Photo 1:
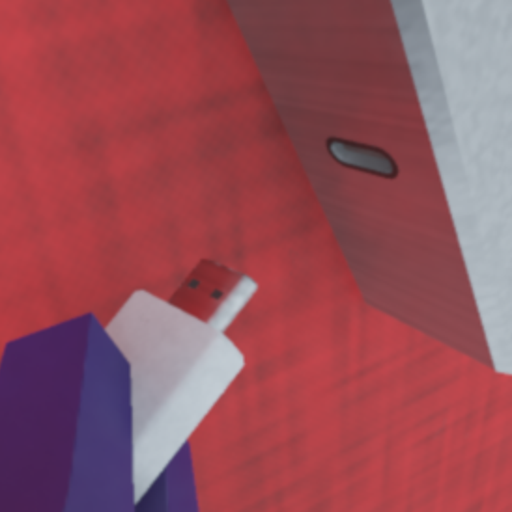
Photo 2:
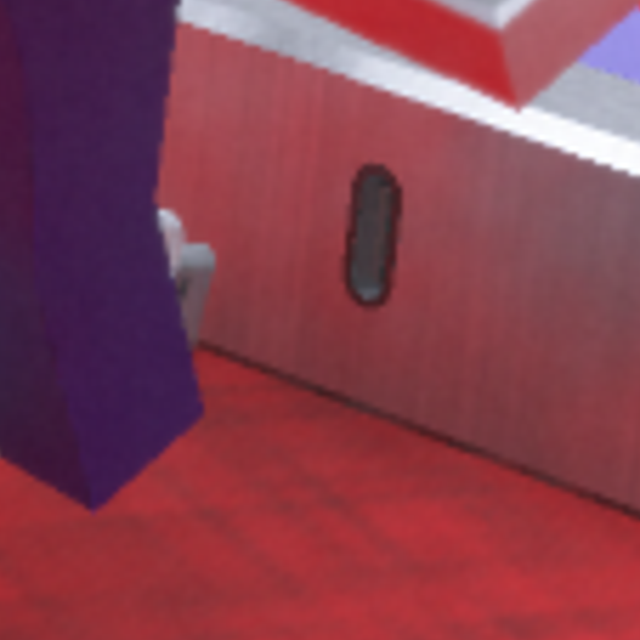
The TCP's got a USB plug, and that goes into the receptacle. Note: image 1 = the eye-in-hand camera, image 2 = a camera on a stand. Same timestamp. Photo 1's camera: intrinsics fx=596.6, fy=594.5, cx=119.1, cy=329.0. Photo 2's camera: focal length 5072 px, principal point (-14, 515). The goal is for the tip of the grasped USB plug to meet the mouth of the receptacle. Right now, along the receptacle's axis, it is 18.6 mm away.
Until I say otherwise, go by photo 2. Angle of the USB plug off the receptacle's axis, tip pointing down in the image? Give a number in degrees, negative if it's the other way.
5
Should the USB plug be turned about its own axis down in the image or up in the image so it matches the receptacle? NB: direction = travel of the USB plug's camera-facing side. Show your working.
Across its tip, its midline runs from (174, 363) to (205, 243)
Matched to the receptacle, that would run from (178, 365) to (201, 242)
So it's rolled about 4° down in the image
So: up
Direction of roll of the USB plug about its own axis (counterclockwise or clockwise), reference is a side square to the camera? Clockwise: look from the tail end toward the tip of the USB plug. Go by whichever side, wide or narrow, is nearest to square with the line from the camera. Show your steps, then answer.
Across its tip, its midline runs from (174, 363) to (205, 243)
Square to the camera, that would run from (199, 367) to (180, 240)
So it's rolled about 28° clockwise
So: clockwise
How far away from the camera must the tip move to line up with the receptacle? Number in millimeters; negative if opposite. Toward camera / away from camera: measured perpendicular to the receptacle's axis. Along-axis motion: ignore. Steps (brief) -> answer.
Photo 2: tip at (190, 304), receptacle at (372, 236)
Photo 1: tip at (229, 271), receptacle at (360, 157)
Let g be the gap along the axis, d the offset away from photo 2's camera, and s the offset downward in photo 2
s ≈ 0.8 mm
In photo 2 it looks 12.4 mm out along the axis: 0.66 g + 0.76 d = 12.4
In photo 1 it looks 16.8 mm out along the axis: 0.89 g - 0.08 d + 0.46 s = 16.8
Solving: g = 18.5 mm, d = 0.3 mm
So: -0.3
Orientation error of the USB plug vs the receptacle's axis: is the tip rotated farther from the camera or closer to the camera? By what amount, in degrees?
8 deg farther
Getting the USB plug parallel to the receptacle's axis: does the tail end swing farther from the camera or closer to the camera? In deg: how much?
8 deg farther
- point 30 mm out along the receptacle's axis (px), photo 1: (153, 345)
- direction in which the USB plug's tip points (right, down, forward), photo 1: [0.62, -0.78, 0.09]
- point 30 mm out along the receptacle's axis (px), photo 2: (69, 326)
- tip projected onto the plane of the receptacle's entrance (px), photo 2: (373, 248)
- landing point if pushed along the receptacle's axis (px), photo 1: (355, 157)
